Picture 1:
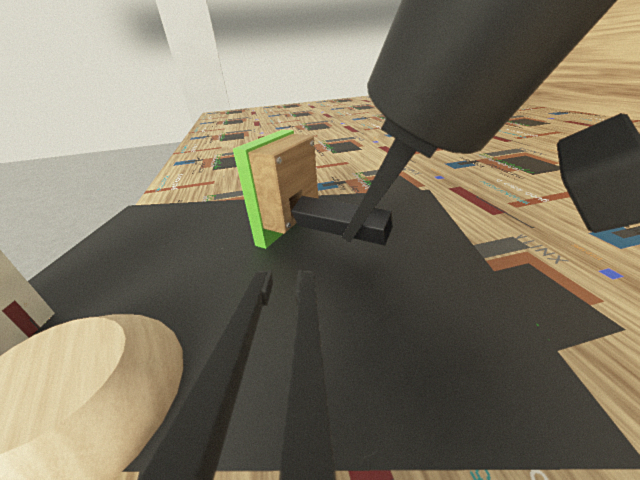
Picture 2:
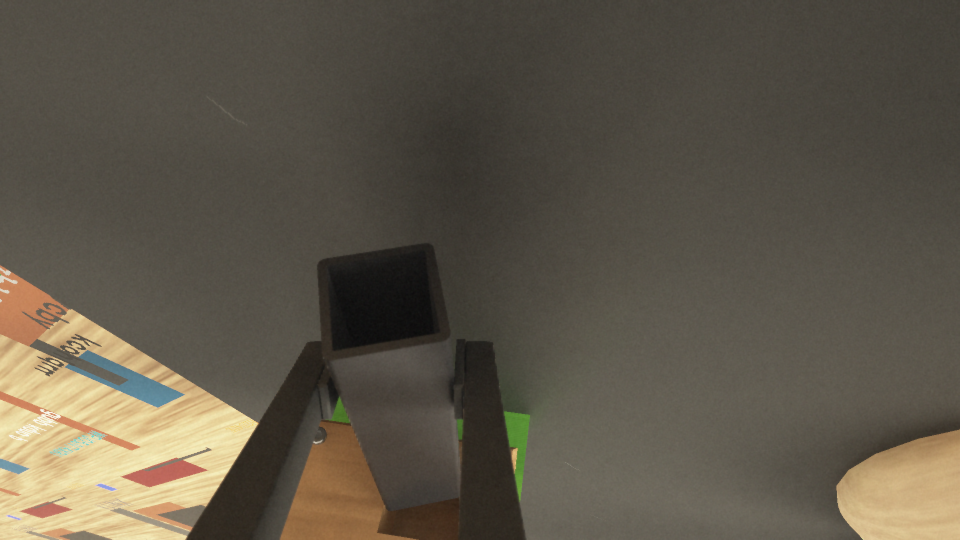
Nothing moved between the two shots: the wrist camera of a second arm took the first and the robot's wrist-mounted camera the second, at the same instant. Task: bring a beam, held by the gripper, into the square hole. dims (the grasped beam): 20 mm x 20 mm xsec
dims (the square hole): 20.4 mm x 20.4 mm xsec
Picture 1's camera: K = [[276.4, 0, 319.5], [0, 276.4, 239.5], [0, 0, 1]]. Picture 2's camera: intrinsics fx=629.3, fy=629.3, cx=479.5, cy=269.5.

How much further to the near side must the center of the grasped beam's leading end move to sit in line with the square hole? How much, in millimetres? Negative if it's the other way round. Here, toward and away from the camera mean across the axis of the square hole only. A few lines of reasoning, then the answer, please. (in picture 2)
Picture 2: leading end at (419, 466), square hole at (425, 498)
Picture 1: leading end at (300, 210), square hole at (297, 204)
Let g be the gap along the axis, d the offset away from picture 2's camera, and s the offset to the right in picture 2
s ≈ 0.3 mm
In picture 2 it looks 8.1 mm out along the axis: 0.31 g + 0.95 d = 8.1
In picture 1 it looks 3.9 mm out along the axis: 0.85 g + 0.44 d - 0.3 s = 3.9
Solving: g = 0.3 mm, d = 8.4 mm
Answer: 8.4

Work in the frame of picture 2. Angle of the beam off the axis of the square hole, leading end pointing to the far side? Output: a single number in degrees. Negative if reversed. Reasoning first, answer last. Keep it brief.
If it were straight, the beam would be seen about 21° from end-on
It's seen about 20° from end-on
Its rear end leans 21 - 20 = 1° to the near side, so its leading end points to the far side
Answer: 1

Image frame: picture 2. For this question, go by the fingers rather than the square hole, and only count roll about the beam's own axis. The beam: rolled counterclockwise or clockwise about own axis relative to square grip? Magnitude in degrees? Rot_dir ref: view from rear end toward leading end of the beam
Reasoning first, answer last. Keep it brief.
Across its leading end, its midline runs from (381, 473) to (456, 459)
Square in the fingers, that would run from (381, 466) to (457, 466)
So it's rolled about 11° counterclockwise
Answer: Counterclockwise, 11°

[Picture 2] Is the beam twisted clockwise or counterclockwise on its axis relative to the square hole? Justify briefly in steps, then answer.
Across its leading end, its midline runs from (381, 473) to (456, 459)
Matched to the square hole, that would run from (382, 460) to (456, 472)
So it's rolled about 20° counterclockwise
Answer: Counterclockwise

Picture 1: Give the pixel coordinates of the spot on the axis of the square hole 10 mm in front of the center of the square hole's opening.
(306, 206)

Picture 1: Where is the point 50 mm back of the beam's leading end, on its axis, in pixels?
(352, 221)

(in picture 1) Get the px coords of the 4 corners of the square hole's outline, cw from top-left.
(288, 198), (302, 189), (304, 210), (291, 220)

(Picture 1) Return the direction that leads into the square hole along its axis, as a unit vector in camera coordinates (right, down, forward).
[-0.87, -0.22, 0.44]

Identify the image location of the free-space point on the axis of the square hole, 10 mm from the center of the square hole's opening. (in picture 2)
(422, 485)

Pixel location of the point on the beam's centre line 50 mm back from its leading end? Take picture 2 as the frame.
(400, 381)

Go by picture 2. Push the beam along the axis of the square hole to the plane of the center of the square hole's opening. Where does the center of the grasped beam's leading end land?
(419, 466)

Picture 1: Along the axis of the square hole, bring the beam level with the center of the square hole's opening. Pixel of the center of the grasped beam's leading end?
(299, 210)
